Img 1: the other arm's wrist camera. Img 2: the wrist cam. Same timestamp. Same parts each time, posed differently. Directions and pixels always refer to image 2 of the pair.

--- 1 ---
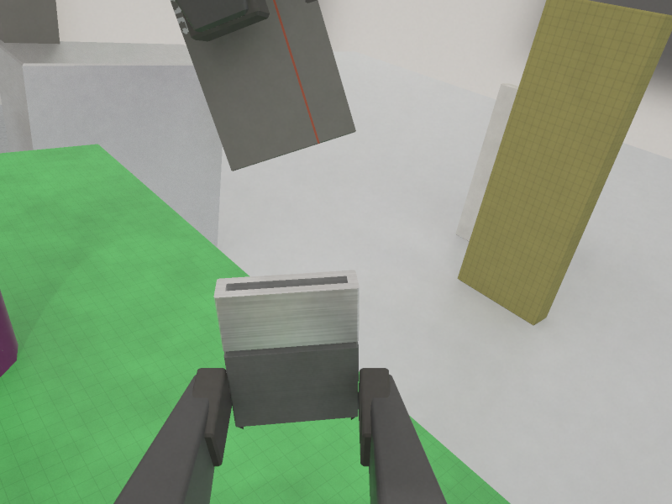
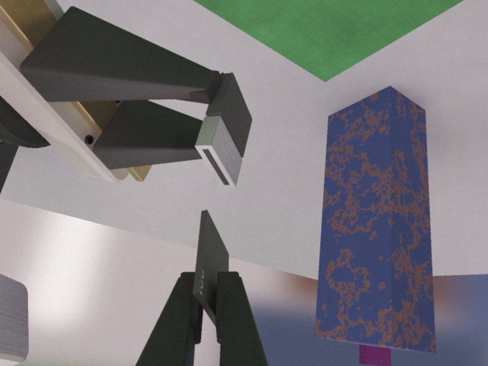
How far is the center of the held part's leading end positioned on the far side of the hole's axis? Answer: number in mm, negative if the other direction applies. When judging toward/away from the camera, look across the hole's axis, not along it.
0
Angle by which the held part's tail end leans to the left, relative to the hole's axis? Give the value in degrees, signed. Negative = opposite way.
-8
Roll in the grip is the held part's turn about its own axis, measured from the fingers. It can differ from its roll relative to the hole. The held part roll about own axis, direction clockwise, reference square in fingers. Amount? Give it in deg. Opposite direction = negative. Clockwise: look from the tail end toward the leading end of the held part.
-16
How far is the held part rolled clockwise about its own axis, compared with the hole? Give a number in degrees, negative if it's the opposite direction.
-1
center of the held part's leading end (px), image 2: (215, 233)
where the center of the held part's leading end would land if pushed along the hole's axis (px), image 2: (231, 172)

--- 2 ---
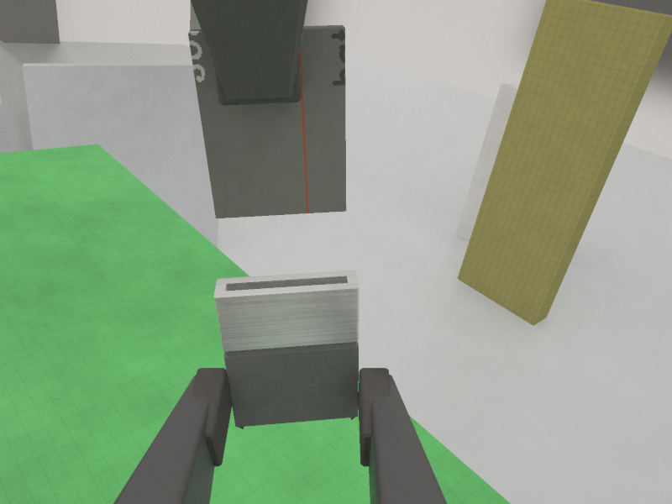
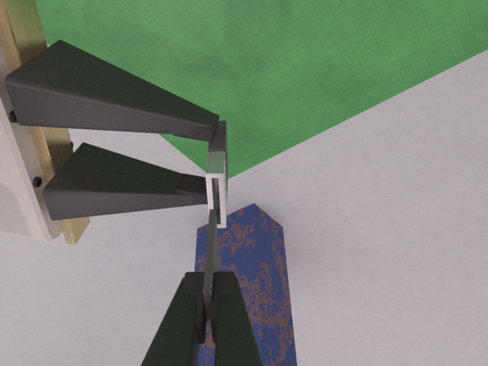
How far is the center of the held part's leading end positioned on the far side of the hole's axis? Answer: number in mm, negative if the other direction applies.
0
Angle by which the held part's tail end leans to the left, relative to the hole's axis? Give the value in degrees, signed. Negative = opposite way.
0
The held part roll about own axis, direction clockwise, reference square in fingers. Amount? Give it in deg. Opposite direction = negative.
0
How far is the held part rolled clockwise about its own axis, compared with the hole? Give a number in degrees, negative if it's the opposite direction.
0
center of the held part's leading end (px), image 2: (214, 233)
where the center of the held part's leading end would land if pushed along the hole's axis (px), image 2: (216, 202)

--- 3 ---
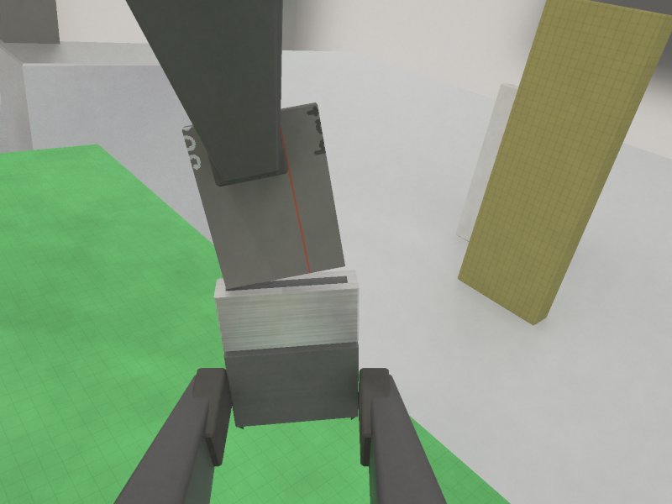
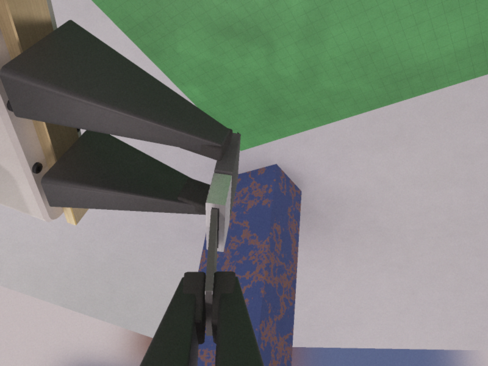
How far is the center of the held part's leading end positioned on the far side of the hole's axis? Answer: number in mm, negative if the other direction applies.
0
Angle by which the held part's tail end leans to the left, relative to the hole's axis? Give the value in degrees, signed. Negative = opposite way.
-7
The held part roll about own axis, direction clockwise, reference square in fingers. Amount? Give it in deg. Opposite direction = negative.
3
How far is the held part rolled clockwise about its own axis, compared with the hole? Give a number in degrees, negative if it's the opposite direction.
-1
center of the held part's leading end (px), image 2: (214, 233)
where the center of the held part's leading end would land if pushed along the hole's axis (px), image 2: (215, 229)

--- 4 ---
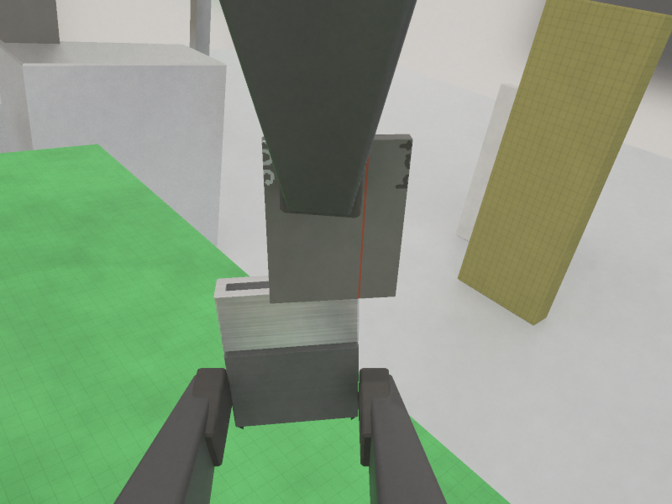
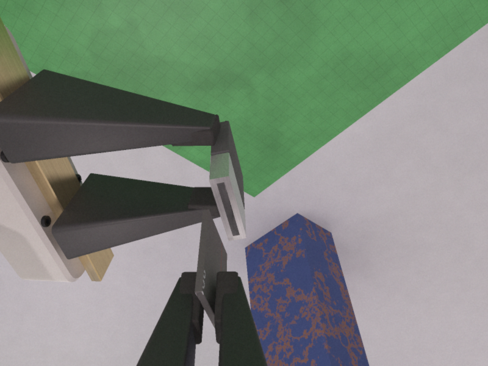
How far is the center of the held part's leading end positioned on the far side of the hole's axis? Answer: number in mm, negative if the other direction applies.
10
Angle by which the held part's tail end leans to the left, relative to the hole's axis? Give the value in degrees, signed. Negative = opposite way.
1
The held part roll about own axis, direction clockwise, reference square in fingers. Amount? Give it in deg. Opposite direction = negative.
-13
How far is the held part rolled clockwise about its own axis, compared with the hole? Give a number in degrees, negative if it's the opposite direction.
-2
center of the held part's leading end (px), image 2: (215, 233)
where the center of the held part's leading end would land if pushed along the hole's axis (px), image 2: (215, 231)

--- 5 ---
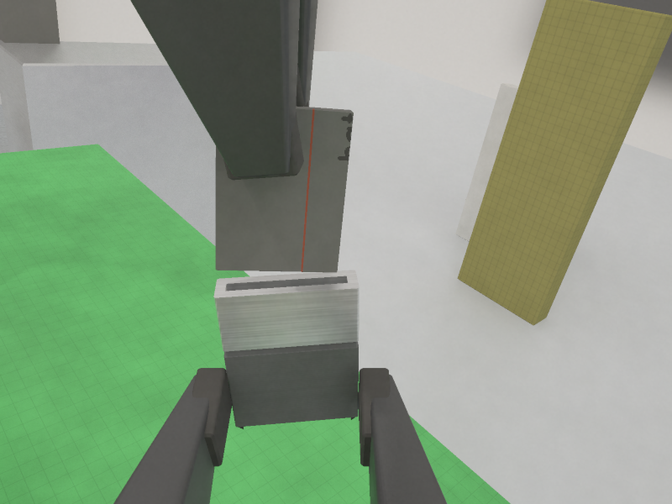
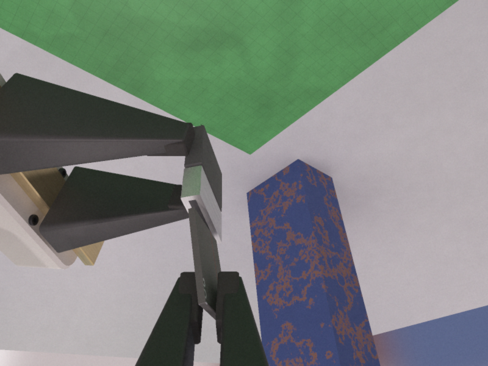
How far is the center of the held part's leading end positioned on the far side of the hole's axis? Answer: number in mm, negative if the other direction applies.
-2
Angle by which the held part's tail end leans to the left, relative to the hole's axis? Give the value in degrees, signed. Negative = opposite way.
-9
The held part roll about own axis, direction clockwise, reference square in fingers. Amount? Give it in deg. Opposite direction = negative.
-14
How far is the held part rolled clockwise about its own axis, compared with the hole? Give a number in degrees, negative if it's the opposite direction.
-3
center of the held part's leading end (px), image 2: (203, 225)
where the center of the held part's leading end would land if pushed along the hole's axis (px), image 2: (203, 218)
